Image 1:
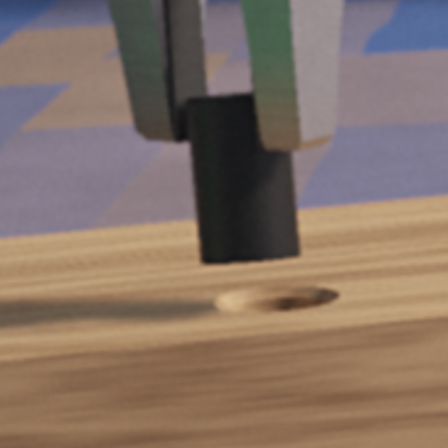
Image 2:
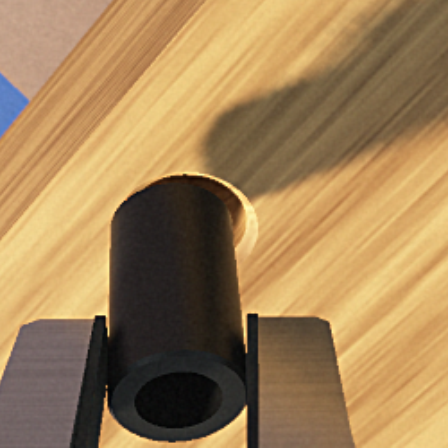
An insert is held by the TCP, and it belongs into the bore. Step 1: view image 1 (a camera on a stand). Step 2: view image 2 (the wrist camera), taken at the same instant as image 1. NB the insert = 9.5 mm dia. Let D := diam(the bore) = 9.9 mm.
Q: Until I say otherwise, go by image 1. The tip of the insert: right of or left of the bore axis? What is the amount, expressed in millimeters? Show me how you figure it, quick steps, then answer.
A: Tip at (250, 259), bore at (277, 298)
Gap along the axis ≈ 4.7 mm
Pushed straight in, it lands at (254, 308)
Its miss has a component of 23.6 px left
Scale that way ≈ 10.74 px/mm
Offset = 23.6 / 10.74 = 2.2 mm
Final answer: Left, 2.2 mm

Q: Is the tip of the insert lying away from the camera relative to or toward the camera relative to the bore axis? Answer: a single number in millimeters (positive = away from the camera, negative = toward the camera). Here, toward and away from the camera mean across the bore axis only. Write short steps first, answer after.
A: Image 1: tip at (250, 259), bore at (277, 298)
Image 2: tip at (171, 227), bore at (187, 228)
Let g be the gap along the axis, d the offset away from image 1's camera, and s the offset to the right in image 1
s ≈ -2.2 mm
In image 1 it looks 3.8 mm out along the axis: 0.98 g + 0.21 d = 3.8
In image 2 it looks -1.2 mm across the axis (right is positive): 0.74 d - 0.68 s = -1.2
Solving: g = 4.7 mm, d = -3.6 mm
Final answer: -3.6

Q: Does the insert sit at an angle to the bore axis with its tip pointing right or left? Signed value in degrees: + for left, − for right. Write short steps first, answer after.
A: Tip at (250, 259)
10 mm back along its center line: (241, 153)
If it were straight, that would be at (242, 154)
The difference has a component of 1.5 px left
At about 10.83 px/mm, that's 1.5 / 10.83 = 0.1 mm
Its rear end leans asin(0.1 / 10) = 1° that way, so its tip points right
Final answer: -1

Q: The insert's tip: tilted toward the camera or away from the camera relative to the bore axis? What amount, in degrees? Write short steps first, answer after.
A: If it were straight, the insert would be seen about 79° from end-on
It's seen about 86° from end-on
Its rear end leans 86 - 79 = 7° away from the camera, so its tip points toward the camera
Final answer: Toward, 7 degrees

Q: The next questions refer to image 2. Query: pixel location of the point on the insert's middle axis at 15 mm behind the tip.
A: (178, 392)

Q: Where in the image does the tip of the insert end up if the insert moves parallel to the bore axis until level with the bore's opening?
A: (175, 189)

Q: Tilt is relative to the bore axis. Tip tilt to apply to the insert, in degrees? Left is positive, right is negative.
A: -6°

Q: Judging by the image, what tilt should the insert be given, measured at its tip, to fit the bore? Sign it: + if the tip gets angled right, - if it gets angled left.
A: 6°

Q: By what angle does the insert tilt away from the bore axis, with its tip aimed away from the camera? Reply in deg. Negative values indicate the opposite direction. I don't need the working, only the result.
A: -4

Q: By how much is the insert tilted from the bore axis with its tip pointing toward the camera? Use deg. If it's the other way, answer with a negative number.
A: +4
